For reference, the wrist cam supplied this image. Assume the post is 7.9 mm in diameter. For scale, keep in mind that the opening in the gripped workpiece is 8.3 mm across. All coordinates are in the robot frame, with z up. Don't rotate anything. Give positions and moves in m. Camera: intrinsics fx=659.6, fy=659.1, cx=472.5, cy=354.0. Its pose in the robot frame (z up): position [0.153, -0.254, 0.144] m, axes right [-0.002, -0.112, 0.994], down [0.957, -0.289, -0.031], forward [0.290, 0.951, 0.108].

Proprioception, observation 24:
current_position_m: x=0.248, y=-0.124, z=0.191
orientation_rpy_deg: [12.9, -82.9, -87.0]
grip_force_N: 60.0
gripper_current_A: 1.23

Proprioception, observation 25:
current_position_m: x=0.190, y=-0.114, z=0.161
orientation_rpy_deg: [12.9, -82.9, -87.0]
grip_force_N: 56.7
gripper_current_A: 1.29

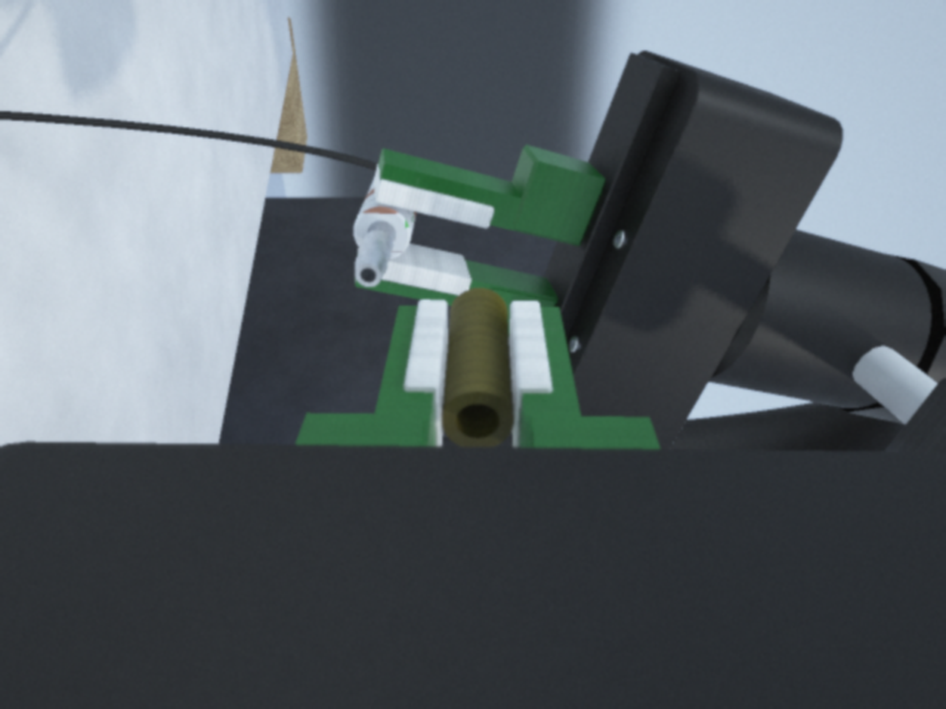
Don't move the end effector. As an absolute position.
x=0.190, y=-0.114, z=0.161

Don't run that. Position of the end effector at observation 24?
x=0.248, y=-0.124, z=0.191

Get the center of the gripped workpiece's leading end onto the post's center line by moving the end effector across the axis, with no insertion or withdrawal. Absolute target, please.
x=0.182, y=-0.113, z=0.135
